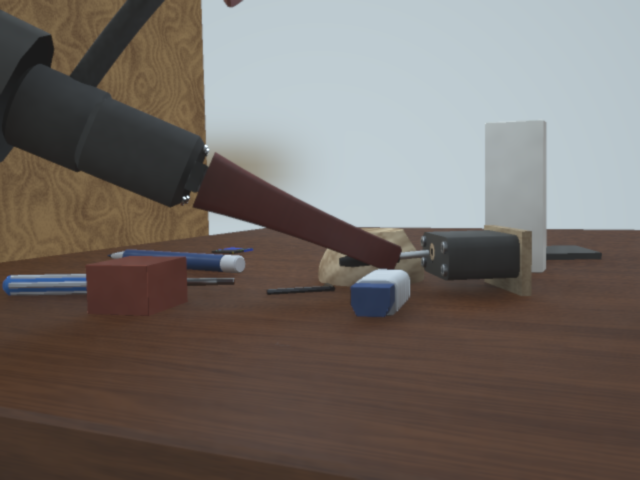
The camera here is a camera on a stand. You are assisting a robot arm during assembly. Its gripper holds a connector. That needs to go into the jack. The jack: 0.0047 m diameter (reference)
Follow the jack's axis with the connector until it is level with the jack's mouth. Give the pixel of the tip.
(431, 253)
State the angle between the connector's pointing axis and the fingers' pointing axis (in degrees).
28°
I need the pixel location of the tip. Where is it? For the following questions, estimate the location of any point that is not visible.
(429, 253)
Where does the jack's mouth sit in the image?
(432, 251)
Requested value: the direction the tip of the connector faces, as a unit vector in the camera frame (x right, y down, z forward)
[0.99, -0.09, 0.14]
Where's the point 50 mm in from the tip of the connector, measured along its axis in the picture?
(341, 261)
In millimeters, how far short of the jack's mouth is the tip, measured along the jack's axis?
1 mm
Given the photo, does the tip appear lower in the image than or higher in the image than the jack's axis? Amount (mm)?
Lower, 1 mm
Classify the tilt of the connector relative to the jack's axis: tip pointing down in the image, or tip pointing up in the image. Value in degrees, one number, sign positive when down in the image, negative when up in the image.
-3
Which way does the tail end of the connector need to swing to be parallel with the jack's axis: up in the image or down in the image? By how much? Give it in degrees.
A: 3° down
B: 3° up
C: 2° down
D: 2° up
B
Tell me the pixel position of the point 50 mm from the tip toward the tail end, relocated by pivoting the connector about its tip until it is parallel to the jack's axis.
(341, 256)
